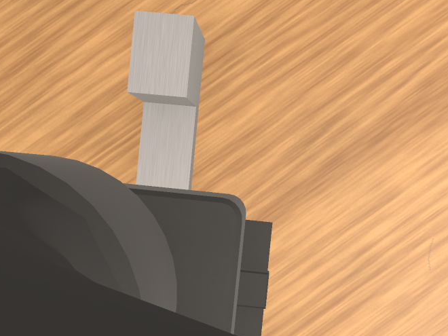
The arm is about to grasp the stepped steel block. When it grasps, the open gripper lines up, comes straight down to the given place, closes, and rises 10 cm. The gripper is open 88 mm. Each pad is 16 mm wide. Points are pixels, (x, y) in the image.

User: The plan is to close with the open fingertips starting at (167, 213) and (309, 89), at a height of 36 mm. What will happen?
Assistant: The fingers miss it, and close on air.
